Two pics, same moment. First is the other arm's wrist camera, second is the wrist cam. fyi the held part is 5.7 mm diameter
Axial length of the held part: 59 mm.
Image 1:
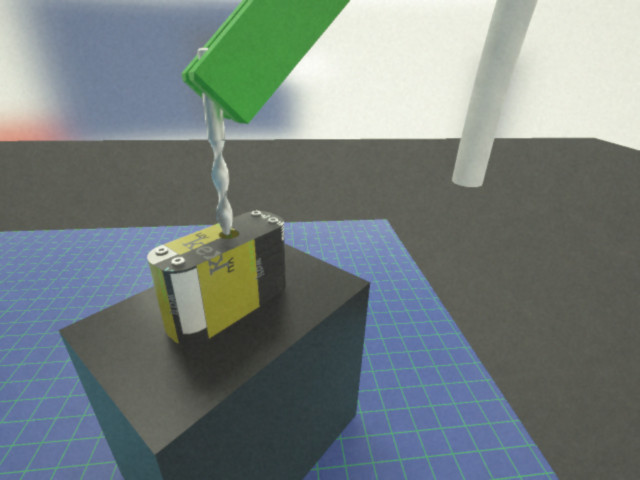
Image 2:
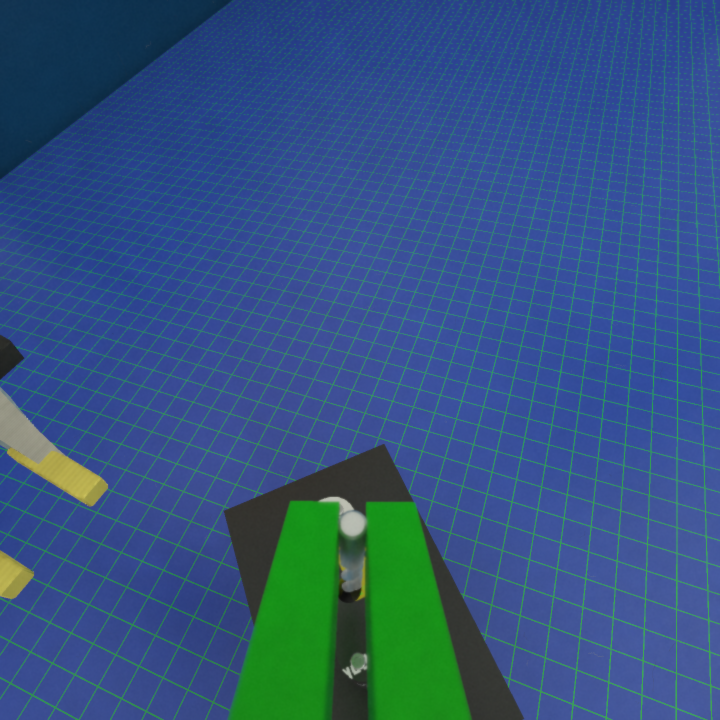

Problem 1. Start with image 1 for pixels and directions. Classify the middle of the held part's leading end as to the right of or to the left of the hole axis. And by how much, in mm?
left, 0.9 mm
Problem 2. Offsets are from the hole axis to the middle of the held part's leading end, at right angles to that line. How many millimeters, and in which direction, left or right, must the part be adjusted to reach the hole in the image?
0.9 mm, right
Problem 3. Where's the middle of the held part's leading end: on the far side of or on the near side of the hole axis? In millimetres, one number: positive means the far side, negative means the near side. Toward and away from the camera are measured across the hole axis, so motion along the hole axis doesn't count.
0.8
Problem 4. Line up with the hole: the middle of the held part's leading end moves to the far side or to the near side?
near side
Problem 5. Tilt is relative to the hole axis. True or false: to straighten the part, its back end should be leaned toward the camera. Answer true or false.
true
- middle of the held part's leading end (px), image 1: (226,231)
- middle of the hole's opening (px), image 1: (229,234)
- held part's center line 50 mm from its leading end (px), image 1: (210,83)
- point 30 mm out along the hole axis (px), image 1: (219,152)
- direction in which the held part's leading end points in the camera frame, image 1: [-0.01, 0.92, 0.40]
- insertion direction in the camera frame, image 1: [-0.02, 0.88, 0.48]
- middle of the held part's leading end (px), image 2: (351,585)
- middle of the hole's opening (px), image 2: (348,589)
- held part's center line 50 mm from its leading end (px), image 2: (352,537)
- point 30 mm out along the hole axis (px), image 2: (338,561)
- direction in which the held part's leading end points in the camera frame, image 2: [-0.02, 0.57, 0.82]
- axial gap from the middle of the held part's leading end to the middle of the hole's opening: 0.7 mm
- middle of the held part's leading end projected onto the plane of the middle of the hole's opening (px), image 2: (351,586)
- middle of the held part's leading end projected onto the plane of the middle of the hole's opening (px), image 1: (226,233)
